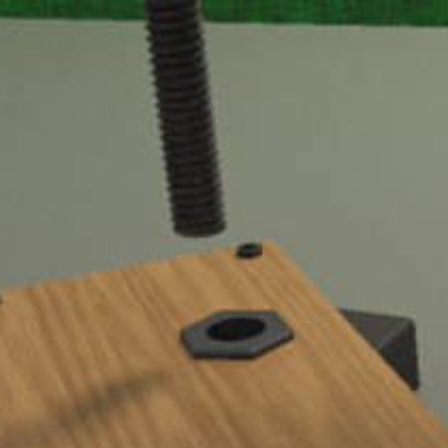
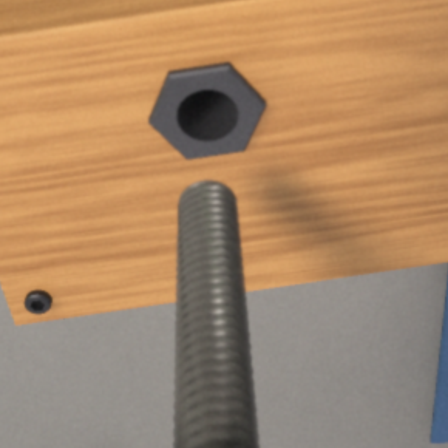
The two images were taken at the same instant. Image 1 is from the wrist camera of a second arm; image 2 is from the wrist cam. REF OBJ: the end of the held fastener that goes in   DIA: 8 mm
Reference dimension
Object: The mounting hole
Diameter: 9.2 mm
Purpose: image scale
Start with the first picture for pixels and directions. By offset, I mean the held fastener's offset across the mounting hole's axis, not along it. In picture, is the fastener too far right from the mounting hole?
No
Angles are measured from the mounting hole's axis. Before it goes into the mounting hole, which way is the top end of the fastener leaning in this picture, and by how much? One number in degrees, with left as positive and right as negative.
-2°
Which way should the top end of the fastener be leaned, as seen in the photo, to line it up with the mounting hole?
Left
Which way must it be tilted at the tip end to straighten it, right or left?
right
